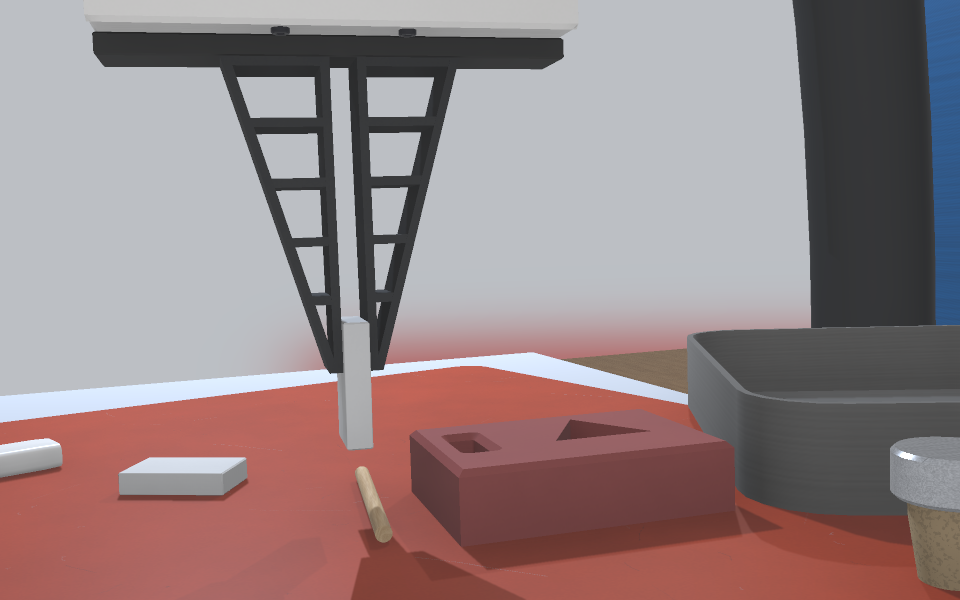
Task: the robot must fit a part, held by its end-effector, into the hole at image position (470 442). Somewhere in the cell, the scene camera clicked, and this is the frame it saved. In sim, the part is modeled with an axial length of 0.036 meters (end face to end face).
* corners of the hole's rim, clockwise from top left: (446, 436), (473, 433), (496, 448), (467, 451)
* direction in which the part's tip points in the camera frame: [0.02, 1.00, 0.07]
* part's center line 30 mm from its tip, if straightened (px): (351, 340)
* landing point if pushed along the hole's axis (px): (356, 449)

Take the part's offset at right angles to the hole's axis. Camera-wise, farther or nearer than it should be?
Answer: Nearer

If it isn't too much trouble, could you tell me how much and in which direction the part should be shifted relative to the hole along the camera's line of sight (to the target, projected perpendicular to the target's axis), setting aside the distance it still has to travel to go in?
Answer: 2 mm away from the camera

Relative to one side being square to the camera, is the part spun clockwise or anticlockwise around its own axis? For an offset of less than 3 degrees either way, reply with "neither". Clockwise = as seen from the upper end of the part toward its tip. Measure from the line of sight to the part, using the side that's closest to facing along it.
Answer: anticlockwise

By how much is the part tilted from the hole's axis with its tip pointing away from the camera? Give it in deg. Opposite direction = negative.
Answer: -0.1

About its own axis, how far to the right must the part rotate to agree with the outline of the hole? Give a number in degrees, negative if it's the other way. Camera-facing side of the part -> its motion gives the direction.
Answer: 2.5
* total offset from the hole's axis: 34 mm
